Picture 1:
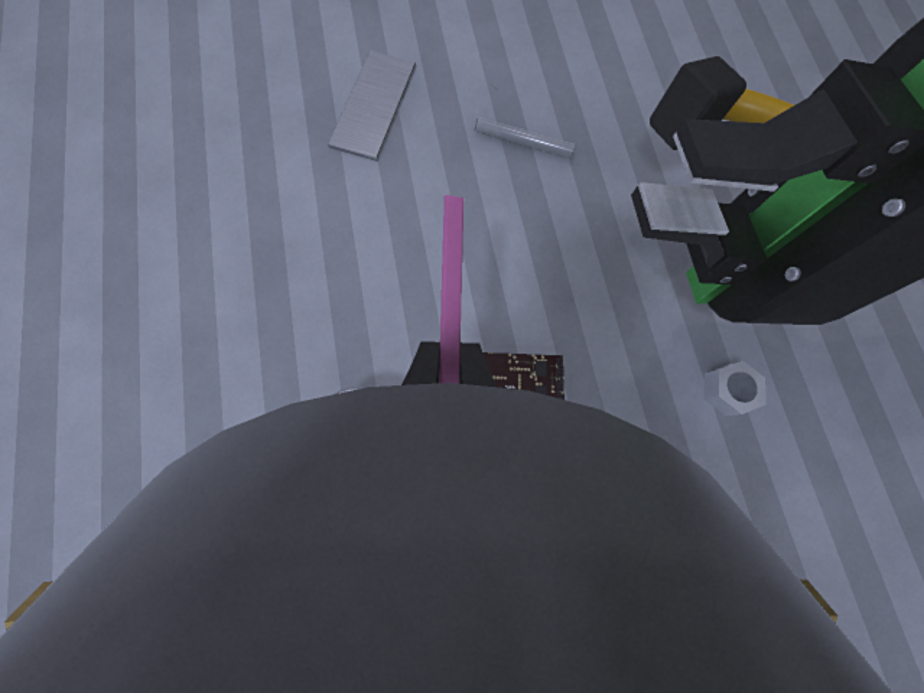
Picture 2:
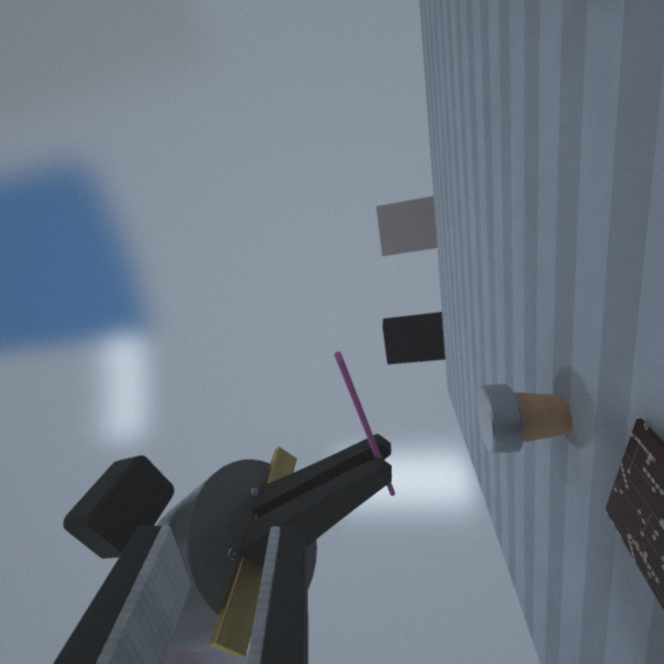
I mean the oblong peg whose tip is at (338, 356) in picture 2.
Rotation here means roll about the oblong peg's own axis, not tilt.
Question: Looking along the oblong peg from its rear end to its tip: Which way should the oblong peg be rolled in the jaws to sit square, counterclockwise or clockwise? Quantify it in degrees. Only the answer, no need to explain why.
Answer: counterclockwise, 18.0 deg
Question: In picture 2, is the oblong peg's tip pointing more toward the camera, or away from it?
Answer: toward
